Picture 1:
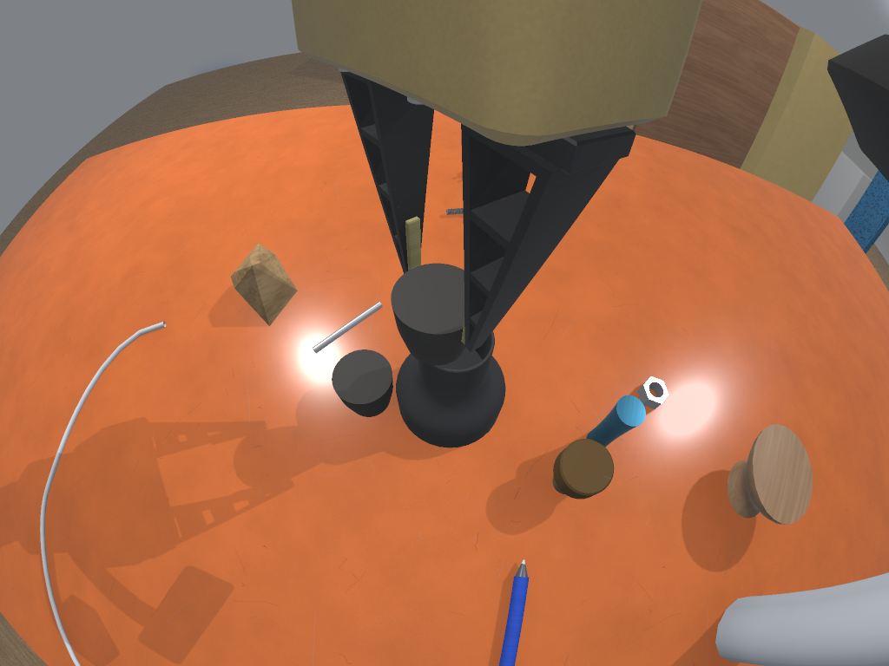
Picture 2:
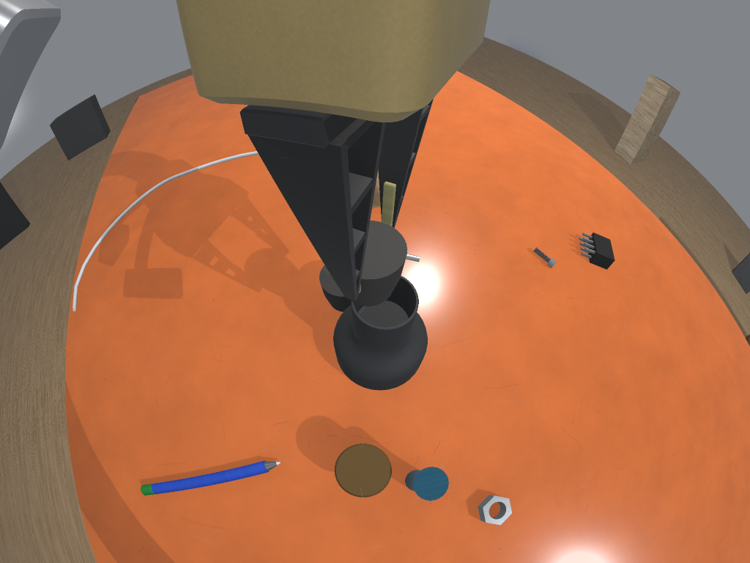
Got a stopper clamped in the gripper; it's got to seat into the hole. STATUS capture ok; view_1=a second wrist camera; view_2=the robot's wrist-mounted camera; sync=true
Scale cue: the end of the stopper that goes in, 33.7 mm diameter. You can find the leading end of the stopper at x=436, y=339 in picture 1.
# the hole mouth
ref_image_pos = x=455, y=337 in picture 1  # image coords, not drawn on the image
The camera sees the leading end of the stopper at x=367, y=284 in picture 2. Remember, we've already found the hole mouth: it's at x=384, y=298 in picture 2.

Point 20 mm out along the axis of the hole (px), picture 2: x=387, y=277
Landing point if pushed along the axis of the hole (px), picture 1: x=436, y=346
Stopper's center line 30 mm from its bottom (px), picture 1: x=437, y=296
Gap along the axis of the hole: 6.5 mm

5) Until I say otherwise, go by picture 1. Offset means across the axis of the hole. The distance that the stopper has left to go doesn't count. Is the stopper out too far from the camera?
No
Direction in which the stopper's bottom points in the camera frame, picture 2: [-0.03, 0.57, 0.82]
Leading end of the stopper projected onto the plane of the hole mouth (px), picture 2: x=367, y=290
